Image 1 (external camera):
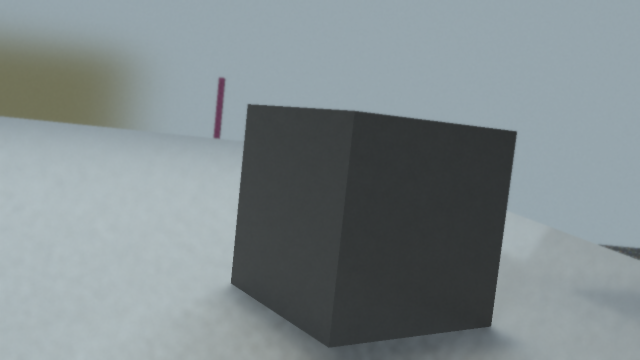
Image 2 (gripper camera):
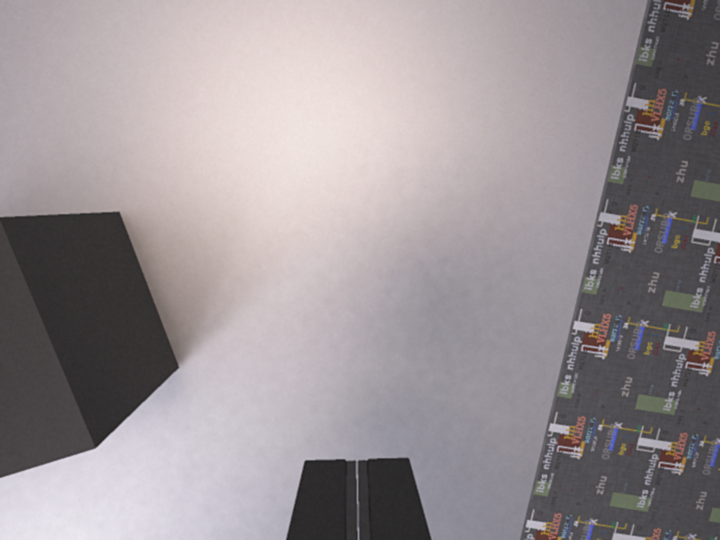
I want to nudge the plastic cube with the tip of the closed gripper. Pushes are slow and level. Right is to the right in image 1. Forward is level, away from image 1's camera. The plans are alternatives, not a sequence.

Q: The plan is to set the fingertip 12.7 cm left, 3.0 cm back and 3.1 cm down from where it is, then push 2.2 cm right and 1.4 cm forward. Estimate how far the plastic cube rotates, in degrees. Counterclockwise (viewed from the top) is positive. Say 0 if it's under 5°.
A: 0

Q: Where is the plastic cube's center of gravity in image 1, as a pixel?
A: (365, 211)

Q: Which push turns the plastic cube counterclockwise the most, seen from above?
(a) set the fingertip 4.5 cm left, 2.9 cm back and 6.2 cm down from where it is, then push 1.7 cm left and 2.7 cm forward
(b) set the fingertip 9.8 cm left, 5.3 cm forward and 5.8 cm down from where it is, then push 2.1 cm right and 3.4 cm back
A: (a)

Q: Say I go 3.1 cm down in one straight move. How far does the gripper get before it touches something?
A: All the way
